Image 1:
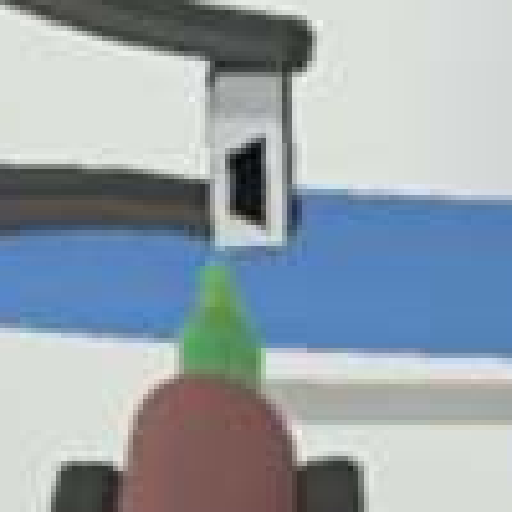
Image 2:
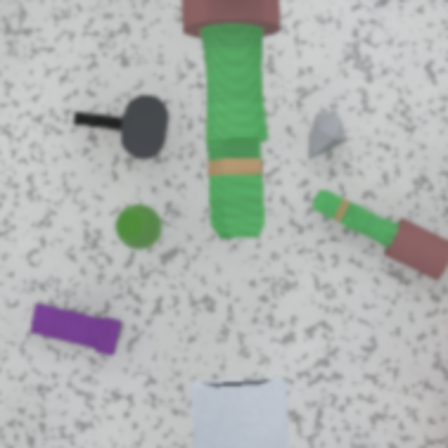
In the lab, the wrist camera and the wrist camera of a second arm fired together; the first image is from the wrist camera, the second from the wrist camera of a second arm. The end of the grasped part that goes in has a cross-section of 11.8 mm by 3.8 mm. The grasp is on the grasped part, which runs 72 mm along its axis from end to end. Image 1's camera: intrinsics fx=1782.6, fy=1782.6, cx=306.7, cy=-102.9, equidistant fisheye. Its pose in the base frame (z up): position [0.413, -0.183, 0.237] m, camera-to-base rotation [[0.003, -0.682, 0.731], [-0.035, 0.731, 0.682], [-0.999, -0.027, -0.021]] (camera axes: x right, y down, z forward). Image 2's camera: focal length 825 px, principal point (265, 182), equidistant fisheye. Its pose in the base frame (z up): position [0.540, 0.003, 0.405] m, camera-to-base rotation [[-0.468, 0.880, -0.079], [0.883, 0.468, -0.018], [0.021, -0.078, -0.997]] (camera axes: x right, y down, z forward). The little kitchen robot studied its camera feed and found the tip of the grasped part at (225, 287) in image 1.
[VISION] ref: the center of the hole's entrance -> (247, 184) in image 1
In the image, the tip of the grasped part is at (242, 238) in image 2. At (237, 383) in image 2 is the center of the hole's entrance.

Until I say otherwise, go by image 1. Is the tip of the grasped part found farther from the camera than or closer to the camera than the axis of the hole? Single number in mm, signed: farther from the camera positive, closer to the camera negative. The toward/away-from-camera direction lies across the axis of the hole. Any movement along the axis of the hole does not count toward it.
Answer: 2.6
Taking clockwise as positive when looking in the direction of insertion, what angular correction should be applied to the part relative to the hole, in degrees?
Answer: 17°
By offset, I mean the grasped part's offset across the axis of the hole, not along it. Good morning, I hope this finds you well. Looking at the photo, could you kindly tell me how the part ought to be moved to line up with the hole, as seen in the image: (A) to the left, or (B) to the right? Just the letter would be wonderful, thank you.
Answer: B
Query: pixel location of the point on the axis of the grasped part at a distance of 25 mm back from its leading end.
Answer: (219, 380)
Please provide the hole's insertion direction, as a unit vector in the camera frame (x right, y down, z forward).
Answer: [-0.01, -0.21, 0.98]
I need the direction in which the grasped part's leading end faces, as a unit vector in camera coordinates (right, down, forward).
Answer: [-0.01, -0.21, 0.98]
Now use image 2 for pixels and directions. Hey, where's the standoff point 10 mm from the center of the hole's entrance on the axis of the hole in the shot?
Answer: (234, 334)
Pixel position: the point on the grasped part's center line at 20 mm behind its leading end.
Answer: (237, 138)
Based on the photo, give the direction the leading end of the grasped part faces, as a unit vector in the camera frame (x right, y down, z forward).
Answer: [0.05, 1.00, -0.08]
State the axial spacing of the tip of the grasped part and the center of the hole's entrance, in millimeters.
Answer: 29.4
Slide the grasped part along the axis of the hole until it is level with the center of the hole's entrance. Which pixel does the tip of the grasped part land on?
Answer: (249, 384)
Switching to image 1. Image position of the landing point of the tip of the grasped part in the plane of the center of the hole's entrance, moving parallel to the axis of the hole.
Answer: (231, 200)
